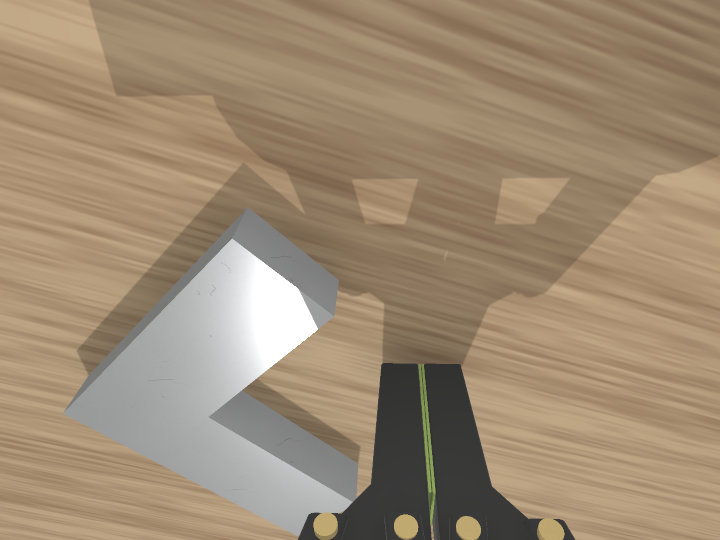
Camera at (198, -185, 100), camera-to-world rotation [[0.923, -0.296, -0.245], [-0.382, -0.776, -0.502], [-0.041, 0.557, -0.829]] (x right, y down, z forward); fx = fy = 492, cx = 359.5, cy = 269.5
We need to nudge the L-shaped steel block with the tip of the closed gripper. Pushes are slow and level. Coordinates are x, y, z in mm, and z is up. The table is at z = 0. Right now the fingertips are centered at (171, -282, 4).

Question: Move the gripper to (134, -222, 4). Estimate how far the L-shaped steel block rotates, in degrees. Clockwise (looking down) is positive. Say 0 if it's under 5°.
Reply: -42

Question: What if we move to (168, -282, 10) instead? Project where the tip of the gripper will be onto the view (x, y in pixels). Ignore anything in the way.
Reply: (408, 398)
